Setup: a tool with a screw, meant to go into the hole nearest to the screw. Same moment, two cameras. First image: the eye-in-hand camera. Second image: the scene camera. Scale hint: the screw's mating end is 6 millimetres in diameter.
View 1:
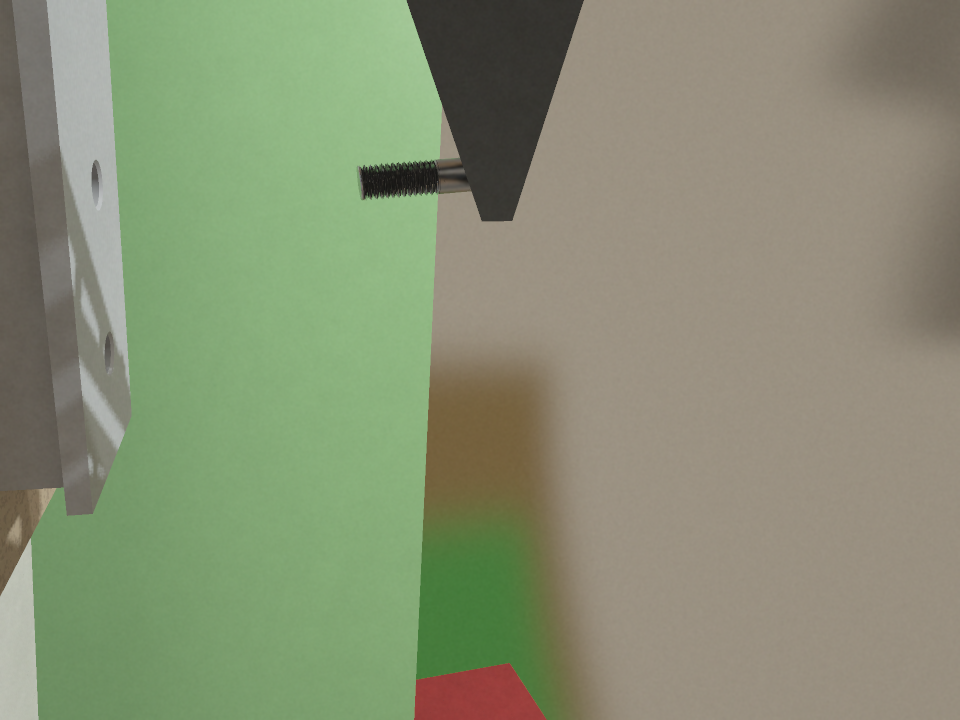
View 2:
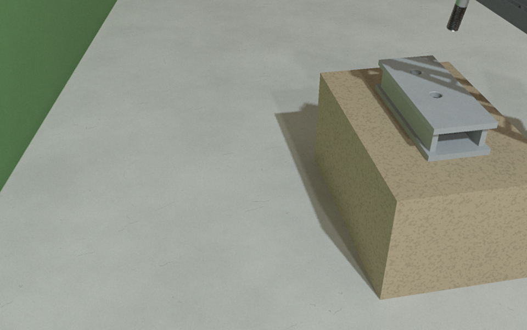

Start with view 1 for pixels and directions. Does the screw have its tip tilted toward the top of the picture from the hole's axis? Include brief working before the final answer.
Tip at (359, 183)
10 mm back along its center line: (417, 178)
If it were straight, that would be at (416, 189)
The difference has a component of 10.8 px toward the top of the picture
At about 5.98 px/mm, that's 10.8 / 5.98 = 1.8 mm
Its rear end leans asin(1.8 / 10) = 10° that way, so its tip points toward the bottom of the picture
Final answer: no
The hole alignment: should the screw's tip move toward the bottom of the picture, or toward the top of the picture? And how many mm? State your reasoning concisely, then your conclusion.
Tip at (359, 183), hole at (97, 185)
Gap along the axis ≈ 38.4 mm
Pushed straight in, it lands at (96, 155)
Its miss has a component of 30.1 px toward the top of the picture
Scale that way ≈ 7.06 px/mm
Offset = 30.1 / 7.06 = 4.3 mm
Final answer: down, 4.3 mm
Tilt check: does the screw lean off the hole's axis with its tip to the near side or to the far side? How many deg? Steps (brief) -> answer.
If it were straight, the screw would be seen about 99° from end-on
It's seen about 94° from end-on
Its rear end leans 99 - 94 = 5° to the near side, so its tip points to the far side
Final answer: far side, 5°
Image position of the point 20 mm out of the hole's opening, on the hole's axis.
(242, 198)
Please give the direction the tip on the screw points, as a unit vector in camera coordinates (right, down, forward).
[-0.96, 0.15, -0.23]
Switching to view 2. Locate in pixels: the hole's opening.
(435, 94)
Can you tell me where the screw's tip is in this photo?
(452, 28)
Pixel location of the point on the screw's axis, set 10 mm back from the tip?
(459, 10)
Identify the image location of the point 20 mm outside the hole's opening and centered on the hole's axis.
(442, 59)
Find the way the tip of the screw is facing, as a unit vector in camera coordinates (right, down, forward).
[-0.10, 0.70, 0.71]
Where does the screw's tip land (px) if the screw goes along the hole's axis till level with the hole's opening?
(438, 98)
